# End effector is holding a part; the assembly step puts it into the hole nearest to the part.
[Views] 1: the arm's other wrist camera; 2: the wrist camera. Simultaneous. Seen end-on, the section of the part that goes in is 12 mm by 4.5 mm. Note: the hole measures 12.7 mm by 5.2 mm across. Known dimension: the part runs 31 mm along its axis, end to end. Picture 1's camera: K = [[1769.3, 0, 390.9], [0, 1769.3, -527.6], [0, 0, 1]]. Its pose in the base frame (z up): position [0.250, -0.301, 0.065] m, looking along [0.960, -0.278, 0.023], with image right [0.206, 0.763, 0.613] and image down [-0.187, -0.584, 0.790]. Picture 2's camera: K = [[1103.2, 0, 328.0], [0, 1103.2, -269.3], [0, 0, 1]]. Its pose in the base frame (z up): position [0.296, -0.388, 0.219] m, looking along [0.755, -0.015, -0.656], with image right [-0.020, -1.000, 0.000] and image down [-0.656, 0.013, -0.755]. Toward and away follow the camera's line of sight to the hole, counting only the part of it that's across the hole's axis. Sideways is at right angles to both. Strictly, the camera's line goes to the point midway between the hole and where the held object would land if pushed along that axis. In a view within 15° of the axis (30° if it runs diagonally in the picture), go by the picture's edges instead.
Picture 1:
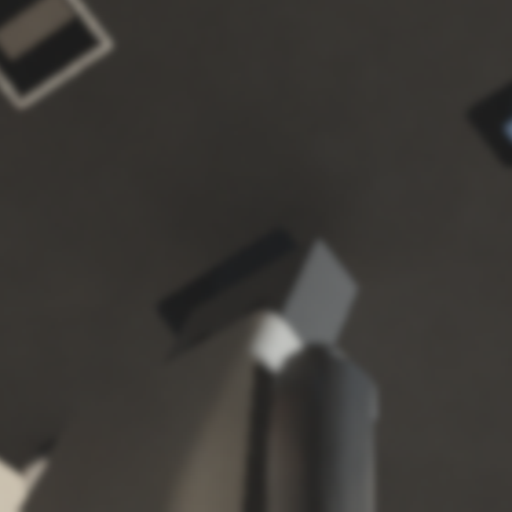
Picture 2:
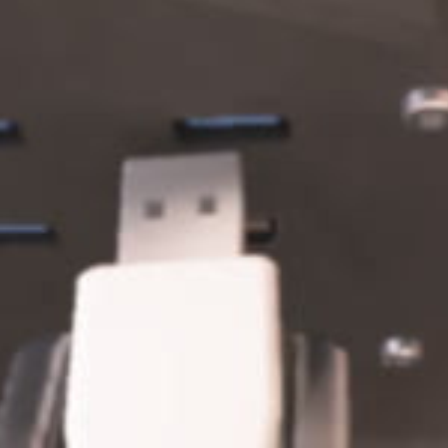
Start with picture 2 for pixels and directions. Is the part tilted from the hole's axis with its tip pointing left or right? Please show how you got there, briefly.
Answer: Tip at (184, 165)
20 mm back along its center line: (179, 372)
If it were straight, that would be at (167, 372)
The difference has a component of 11.7 px right
At about 10.93 px/mm, that's 11.7 / 10.93 = 1.1 mm
Its back end leans asin(1.1 / 20) = 3° that way, so its tip points left
Answer: Left
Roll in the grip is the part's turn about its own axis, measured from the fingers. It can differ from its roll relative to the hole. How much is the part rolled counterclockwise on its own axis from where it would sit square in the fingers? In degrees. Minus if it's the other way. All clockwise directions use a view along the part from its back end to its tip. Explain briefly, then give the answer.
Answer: Across its tip, its midline runs from (127, 169) to (241, 161)
Square in the fingers, that would run from (127, 169) to (241, 161)
So it's rolled about 0°
Answer: 0
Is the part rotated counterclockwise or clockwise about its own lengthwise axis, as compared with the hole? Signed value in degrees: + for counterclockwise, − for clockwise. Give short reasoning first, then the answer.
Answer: Across its tip, its midline runs from (127, 169) to (241, 161)
Matched to the hole, that would run from (127, 169) to (241, 161)
So it's rolled about 0°
Answer: 0
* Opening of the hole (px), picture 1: (237, 294)
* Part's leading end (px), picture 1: (274, 297)
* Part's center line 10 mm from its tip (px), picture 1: (224, 400)
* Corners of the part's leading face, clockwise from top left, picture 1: (191, 308), (318, 234), (359, 286), (231, 359)
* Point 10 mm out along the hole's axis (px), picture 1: (193, 390)
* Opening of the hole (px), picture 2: (232, 131)
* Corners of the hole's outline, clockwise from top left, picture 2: (171, 119), (290, 117), (291, 142), (175, 144)
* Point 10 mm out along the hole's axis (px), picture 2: (227, 222)
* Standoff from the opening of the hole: 3.8 mm
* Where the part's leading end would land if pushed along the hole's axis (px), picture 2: (187, 131)
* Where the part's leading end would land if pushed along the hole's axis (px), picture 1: (288, 263)
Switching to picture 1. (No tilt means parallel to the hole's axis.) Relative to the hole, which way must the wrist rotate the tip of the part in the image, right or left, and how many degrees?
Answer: Left, 2 degrees
